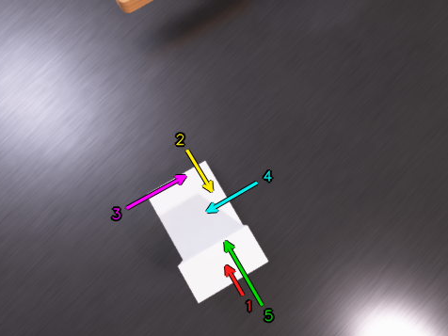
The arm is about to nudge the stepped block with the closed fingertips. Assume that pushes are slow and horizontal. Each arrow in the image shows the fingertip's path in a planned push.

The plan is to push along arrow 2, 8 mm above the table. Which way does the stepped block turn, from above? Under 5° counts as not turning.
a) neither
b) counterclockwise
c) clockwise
c
